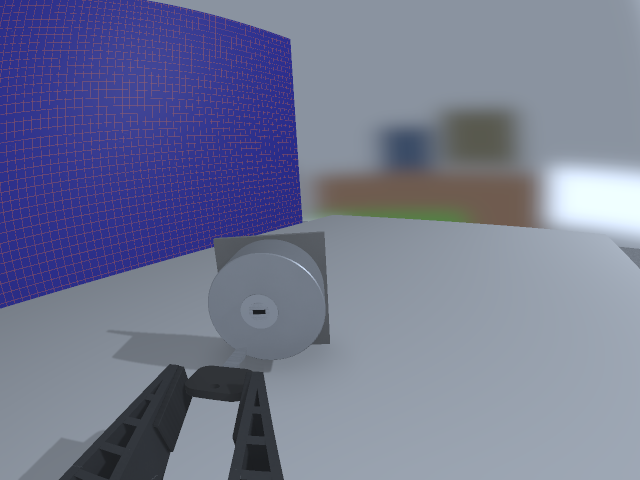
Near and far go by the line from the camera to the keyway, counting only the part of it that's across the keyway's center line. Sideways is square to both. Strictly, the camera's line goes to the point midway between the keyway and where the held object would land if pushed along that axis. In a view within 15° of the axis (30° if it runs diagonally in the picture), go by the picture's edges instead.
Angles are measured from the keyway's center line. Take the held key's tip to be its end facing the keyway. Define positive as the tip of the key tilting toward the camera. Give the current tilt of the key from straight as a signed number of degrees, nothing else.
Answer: -12
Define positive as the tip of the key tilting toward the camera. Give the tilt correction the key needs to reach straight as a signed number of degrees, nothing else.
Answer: 12
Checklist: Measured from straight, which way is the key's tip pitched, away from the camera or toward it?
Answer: The tip is pitched 12° away from the camera.
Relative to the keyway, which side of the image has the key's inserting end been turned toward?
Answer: Right
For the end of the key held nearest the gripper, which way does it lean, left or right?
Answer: left
